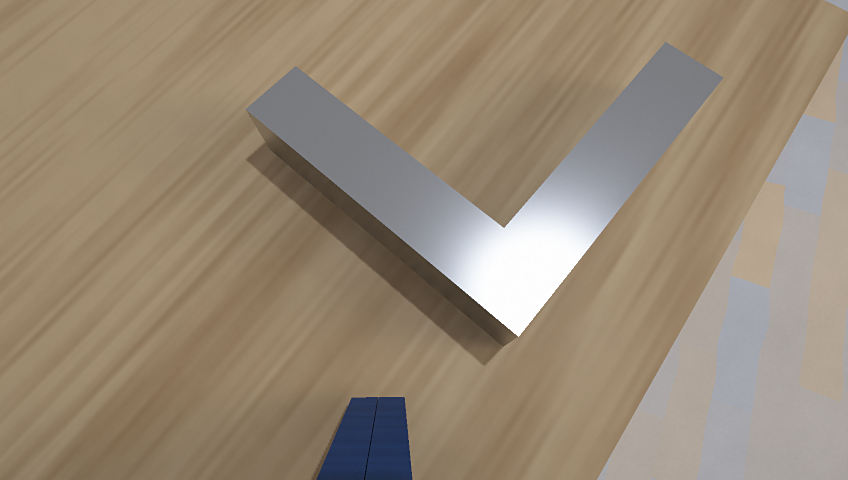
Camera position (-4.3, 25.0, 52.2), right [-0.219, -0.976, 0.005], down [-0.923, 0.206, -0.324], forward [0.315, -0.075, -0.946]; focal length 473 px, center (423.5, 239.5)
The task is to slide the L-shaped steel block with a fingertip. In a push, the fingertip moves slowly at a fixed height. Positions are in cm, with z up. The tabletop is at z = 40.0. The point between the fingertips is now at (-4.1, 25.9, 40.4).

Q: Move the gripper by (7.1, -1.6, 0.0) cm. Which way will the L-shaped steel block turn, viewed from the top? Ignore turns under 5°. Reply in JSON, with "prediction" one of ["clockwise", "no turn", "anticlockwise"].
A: {"prediction": "clockwise"}

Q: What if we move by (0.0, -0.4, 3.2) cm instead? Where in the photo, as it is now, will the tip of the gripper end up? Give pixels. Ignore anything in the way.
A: (388, 400)

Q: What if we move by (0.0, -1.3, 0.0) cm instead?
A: (433, 392)
